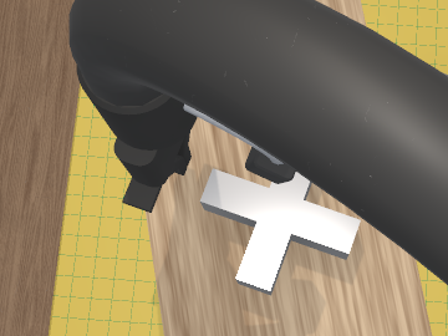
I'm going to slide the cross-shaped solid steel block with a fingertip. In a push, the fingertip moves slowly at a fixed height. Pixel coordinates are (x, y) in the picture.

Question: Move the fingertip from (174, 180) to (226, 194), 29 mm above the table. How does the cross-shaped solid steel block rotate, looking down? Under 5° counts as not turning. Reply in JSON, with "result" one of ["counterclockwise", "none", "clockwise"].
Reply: {"result": "none"}
